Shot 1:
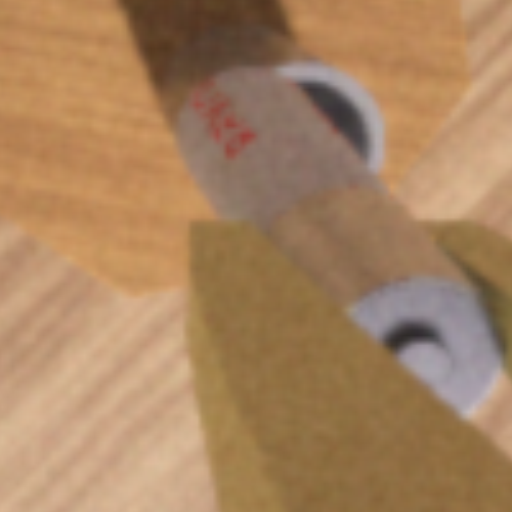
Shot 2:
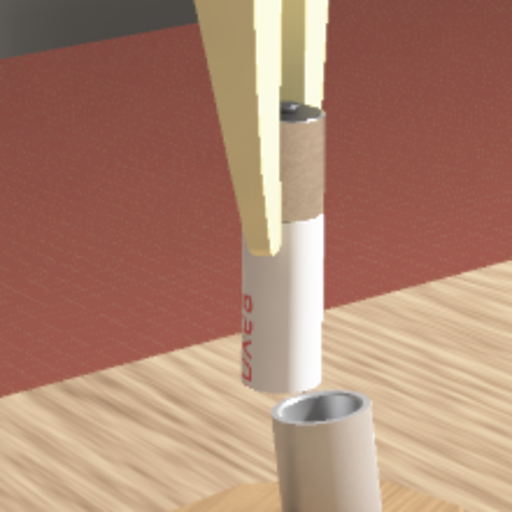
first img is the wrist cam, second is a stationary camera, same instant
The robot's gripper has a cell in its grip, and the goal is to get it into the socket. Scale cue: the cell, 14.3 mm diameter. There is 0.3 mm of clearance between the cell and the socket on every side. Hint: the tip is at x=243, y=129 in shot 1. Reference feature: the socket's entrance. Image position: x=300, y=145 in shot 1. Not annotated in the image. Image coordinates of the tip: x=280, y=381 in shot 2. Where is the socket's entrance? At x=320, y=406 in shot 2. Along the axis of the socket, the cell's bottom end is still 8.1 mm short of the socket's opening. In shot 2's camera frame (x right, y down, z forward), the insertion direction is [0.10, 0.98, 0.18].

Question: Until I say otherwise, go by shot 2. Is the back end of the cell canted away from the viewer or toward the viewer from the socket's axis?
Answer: toward

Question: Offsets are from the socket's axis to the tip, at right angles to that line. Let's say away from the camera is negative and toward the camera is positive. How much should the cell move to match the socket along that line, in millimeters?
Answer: -7 mm

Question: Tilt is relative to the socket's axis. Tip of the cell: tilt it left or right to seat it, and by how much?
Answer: Right by 7°

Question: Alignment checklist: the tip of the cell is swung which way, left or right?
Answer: left

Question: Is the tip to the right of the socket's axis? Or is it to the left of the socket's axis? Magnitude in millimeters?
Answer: left, 7 mm

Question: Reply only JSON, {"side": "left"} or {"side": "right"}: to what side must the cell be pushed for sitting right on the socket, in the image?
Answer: {"side": "right"}
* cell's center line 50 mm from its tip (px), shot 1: x=416, y=359
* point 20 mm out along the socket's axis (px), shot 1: x=366, y=196
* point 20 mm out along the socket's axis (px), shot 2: x=309, y=302
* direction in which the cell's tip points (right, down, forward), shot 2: [-0.02, 0.97, 0.22]
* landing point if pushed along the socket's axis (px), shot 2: x=285, y=423
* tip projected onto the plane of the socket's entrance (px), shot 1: x=221, y=111
